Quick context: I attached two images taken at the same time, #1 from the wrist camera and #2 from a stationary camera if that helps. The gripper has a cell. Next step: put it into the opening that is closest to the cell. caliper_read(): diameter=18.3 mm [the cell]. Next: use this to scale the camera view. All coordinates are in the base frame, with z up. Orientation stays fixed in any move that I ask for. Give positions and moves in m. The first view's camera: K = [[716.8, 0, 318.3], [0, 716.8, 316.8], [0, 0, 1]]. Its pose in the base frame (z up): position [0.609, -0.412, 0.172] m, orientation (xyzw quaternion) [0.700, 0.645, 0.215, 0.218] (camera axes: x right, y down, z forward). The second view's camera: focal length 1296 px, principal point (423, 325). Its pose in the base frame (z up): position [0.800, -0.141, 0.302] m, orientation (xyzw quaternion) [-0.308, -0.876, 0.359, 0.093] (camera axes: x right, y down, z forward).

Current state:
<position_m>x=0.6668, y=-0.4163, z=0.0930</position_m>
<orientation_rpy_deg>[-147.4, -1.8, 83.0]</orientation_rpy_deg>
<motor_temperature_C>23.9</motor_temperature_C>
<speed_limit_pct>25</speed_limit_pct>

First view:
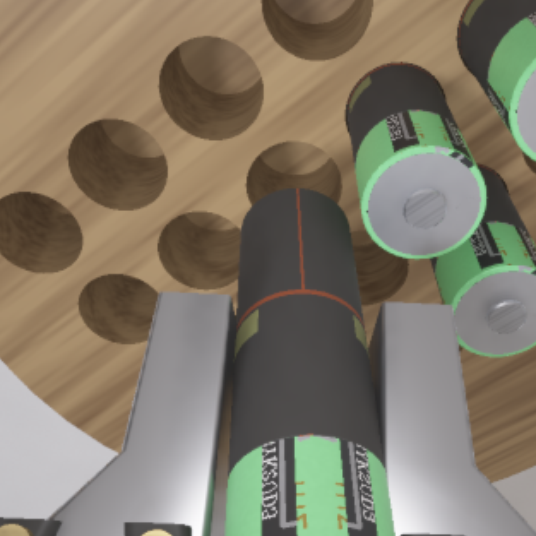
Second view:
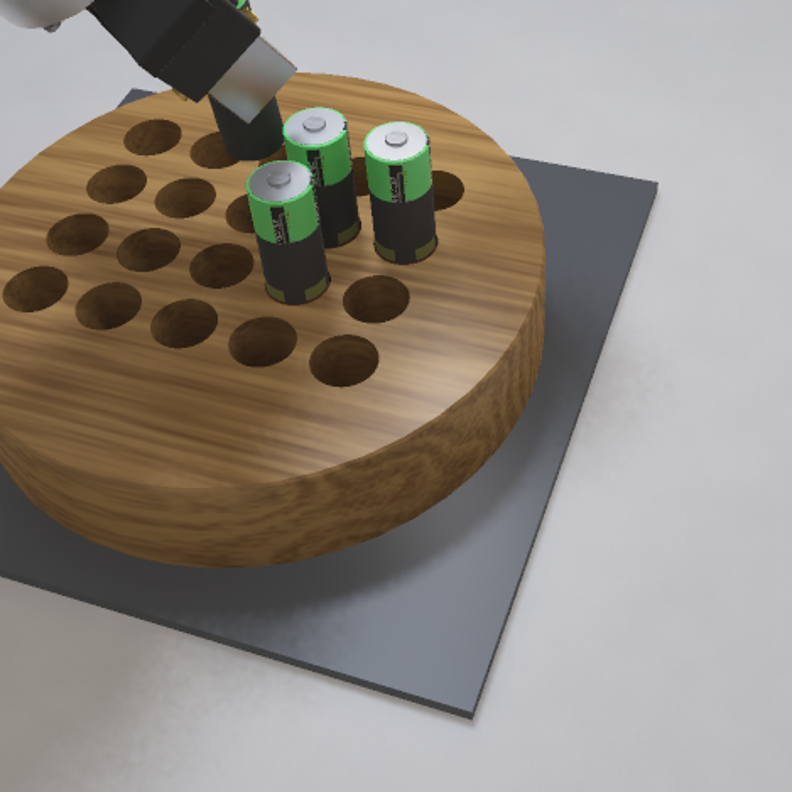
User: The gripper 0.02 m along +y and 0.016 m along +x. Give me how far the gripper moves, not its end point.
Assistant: x=0.0160, y=0.0200, z=0.0000
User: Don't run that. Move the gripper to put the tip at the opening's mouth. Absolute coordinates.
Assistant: x=0.6706, y=-0.4171, z=0.0666
